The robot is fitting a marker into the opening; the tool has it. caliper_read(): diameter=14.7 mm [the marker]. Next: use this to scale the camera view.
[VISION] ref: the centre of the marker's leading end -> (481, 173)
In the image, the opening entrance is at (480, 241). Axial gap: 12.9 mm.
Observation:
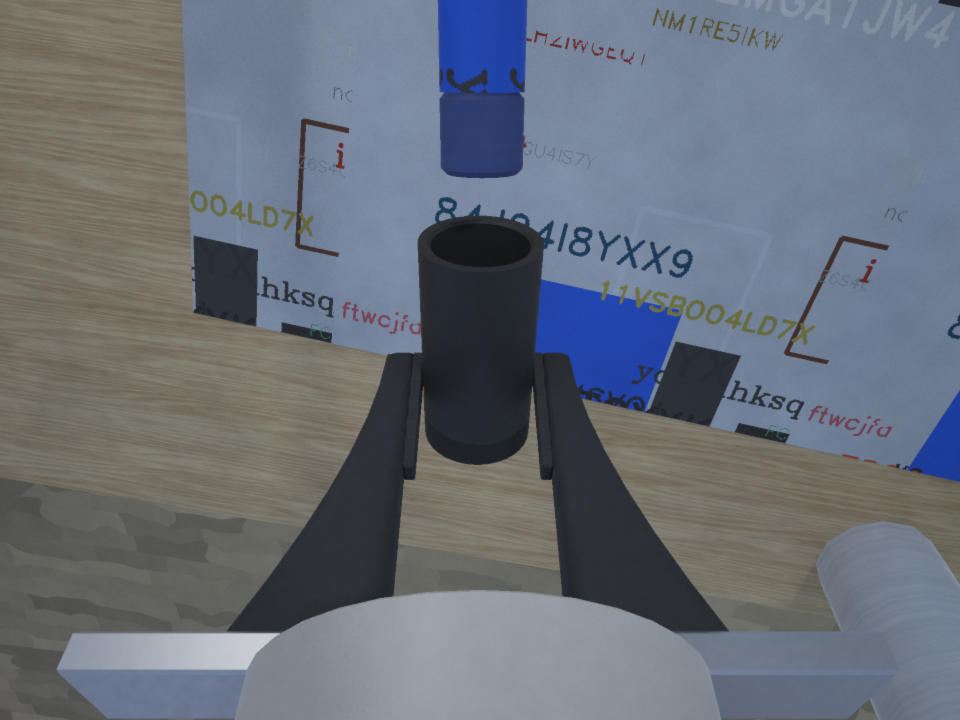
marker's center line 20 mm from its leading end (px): (482, 51)
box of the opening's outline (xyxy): [430, 220, 530, 265]
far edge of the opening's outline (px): (481, 220)
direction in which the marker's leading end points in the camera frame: [0.00, 0.92, 0.39]
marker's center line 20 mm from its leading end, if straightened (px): (484, 53)
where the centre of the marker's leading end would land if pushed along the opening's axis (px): (480, 238)
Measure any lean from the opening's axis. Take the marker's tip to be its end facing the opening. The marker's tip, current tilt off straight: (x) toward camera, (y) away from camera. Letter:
x
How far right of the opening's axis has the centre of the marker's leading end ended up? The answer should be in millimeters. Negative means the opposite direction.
-0.1
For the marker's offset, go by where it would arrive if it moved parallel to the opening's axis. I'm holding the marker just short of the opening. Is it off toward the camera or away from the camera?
It's off away from the camera.
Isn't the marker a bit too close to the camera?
No
